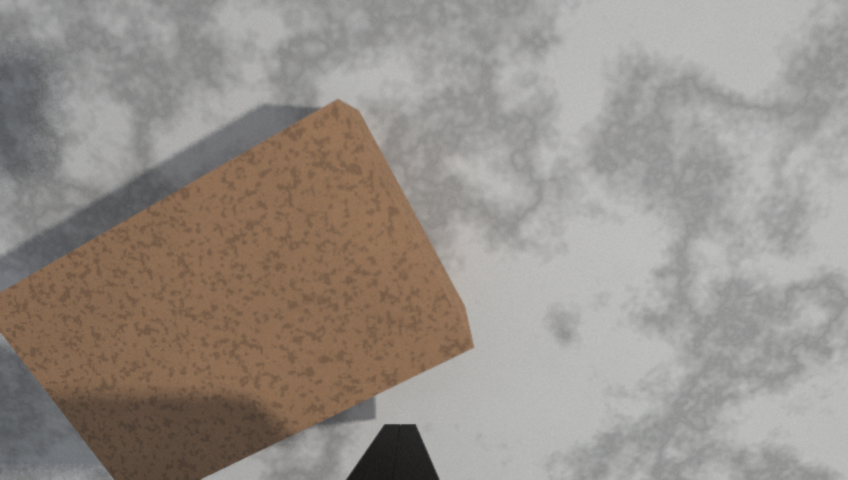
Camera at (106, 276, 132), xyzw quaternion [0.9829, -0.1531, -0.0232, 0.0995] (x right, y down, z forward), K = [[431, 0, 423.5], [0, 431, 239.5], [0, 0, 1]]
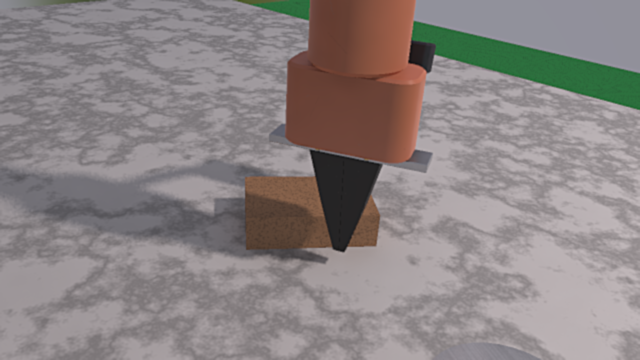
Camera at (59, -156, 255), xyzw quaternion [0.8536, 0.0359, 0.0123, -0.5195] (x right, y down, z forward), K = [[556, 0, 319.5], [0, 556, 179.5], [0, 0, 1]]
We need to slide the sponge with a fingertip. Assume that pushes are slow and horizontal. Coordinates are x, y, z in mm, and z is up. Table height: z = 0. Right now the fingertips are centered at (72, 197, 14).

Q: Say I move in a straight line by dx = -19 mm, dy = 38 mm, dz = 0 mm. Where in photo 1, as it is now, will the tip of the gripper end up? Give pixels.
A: (297, 341)

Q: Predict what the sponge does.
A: It slides along with almost no turn.
